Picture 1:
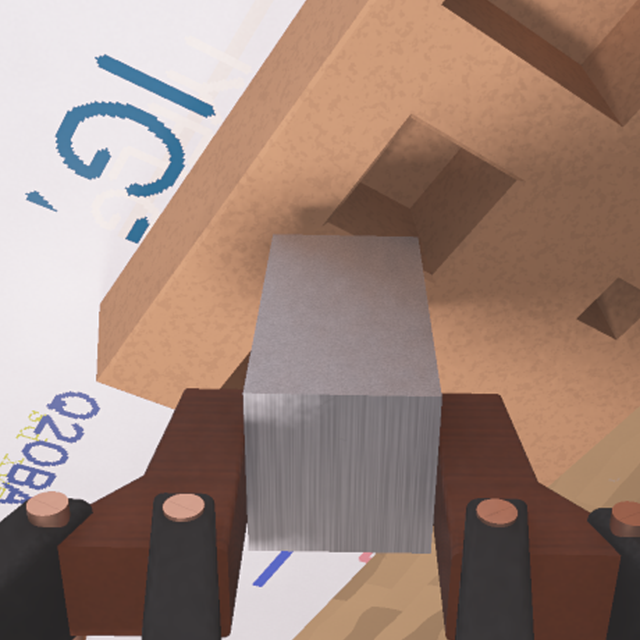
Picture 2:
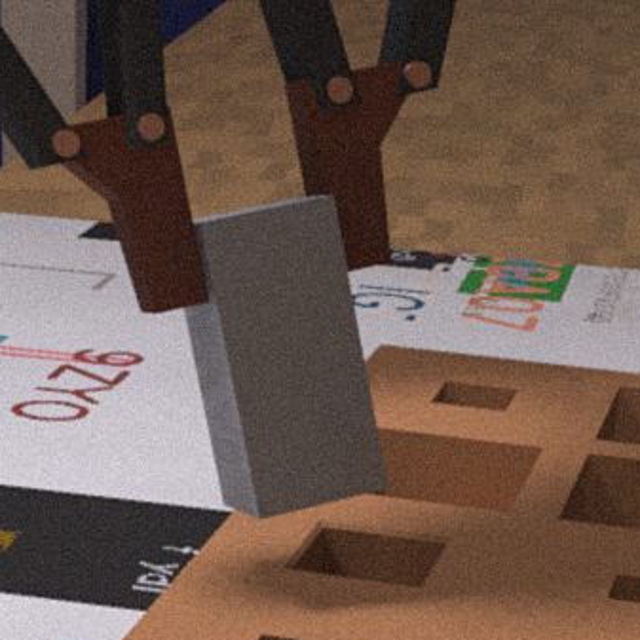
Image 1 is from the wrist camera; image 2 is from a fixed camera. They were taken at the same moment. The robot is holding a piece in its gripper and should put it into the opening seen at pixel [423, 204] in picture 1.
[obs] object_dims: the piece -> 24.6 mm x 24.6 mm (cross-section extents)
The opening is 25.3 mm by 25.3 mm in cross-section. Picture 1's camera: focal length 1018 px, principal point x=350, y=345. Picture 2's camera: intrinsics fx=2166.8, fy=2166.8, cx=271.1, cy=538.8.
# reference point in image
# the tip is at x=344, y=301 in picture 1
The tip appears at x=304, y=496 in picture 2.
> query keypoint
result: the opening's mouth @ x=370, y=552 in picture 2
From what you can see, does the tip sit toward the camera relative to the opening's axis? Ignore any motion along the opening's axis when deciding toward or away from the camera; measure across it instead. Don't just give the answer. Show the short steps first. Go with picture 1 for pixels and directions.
Picture 1: tip at x=344, y=301, opening at x=423, y=204
Picture 2: tip at x=304, y=496, opening at x=370, y=552
Let g be the gap along the axis, d the offset away from picture 1's camera, and s the offset to the right in picture 1
s ≈ -18.5 mm
In picture 1 it looks 11.0 mm out along the axis: 0.6 g + 0.8 d + 0.07 s = 11.0
In picture 2 it looks 9.6 mm out along the axis: 0.93 g - 0.29 d + 0.23 s = 9.6
Solving: g = 16.0 mm, d = 3.4 mm
=> no
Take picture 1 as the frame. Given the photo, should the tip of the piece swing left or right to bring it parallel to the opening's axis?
left
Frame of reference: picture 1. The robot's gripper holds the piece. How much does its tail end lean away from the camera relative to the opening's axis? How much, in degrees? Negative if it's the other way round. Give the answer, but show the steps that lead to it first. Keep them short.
If it were straight, the piece would be seen about 41° from end-on
It's seen about 25° from end-on
Its tail end leans 41 - 25 = 16° toward the camera, so its tip points away from the camera
=> -16
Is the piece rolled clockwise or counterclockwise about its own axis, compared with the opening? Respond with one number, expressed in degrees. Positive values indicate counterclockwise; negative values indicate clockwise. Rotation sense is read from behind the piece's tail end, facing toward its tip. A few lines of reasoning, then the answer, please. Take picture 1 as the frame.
Across its tip, its midline runs from x=274, y=299 to x=414, y=302
Matched to the opening, that would run from x=285, y=264 to x=401, y=336
So it's rolled about 34° counterclockwise
=> 34
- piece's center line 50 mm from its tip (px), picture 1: x=341, y=463
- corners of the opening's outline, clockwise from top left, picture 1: x=412, y=120, x=518, y=183, x=433, y=278, x=328, y=225
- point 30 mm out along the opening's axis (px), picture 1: x=461, y=309
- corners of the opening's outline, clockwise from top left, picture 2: x=323, y=522, x=447, y=538, x=420, y=585, x=289, y=567
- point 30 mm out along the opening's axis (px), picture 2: x=378, y=404
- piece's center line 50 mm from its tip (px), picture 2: x=251, y=227
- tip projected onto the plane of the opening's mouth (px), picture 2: x=301, y=576
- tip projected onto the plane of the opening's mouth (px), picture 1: x=331, y=247
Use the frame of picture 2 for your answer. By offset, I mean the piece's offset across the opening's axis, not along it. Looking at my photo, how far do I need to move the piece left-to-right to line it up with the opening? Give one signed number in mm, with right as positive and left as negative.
+12.8 mm
